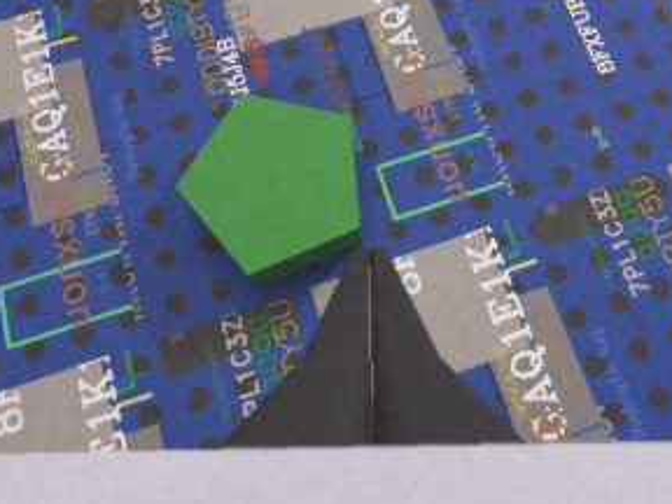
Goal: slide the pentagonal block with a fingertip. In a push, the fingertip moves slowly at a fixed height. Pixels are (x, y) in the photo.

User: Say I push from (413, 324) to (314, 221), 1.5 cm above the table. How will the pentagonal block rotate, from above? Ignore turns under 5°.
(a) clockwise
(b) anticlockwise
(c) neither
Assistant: c
